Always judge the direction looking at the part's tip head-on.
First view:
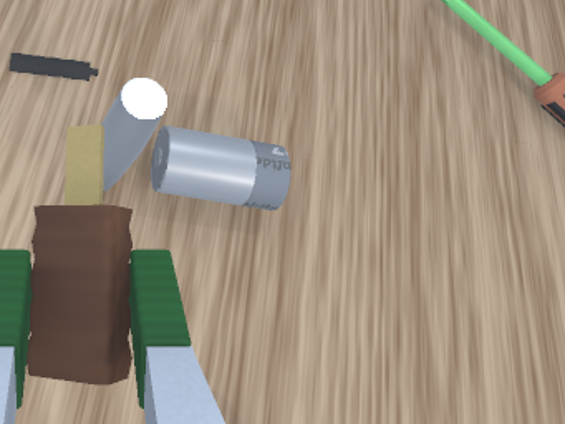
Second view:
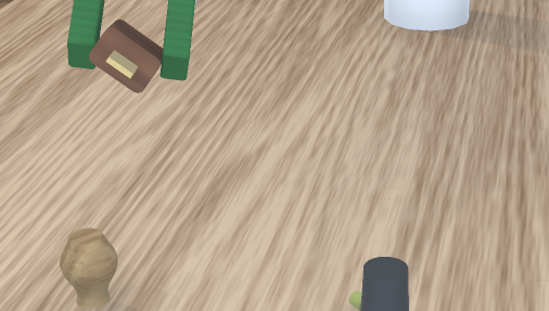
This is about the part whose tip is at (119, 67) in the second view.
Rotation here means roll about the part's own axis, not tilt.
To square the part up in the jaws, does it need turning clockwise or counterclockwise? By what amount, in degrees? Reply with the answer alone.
Counterclockwise, 28 degrees
